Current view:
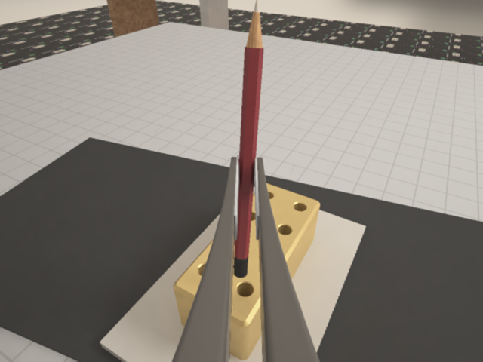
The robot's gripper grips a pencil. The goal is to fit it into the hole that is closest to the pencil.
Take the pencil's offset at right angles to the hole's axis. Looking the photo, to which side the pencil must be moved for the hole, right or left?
Right

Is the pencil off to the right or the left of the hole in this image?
The left

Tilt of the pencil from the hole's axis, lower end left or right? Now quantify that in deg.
Left, 3°

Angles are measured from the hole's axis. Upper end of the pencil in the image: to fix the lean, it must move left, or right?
left

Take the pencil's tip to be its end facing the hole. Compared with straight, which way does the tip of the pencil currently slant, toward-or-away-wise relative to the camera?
Toward the camera

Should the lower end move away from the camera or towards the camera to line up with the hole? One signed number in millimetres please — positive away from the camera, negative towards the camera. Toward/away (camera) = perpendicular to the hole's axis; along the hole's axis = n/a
-1.0

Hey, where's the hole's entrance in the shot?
(245, 288)

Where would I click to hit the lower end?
(240, 274)

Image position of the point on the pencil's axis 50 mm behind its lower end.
(245, 187)

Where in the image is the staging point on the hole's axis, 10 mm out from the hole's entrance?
(245, 277)

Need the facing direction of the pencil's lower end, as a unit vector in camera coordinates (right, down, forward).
[-0.06, 0.90, 0.44]

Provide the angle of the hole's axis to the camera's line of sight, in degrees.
35°

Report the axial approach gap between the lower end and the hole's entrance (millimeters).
11.1 mm

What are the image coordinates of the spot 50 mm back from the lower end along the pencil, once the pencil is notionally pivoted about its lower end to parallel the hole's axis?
(239, 200)

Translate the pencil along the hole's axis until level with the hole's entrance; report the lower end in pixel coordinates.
(240, 287)
